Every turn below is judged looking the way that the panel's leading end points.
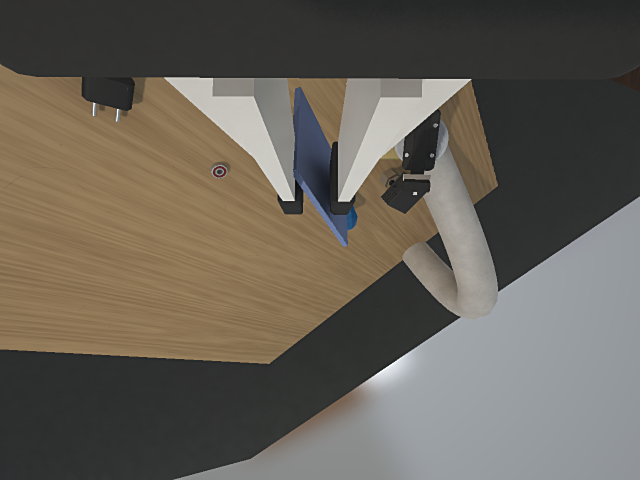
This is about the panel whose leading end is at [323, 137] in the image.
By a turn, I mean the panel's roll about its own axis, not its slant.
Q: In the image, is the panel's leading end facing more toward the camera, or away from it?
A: away
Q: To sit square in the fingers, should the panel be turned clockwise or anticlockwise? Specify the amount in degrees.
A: clockwise, 23 degrees
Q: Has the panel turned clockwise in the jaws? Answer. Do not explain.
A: no
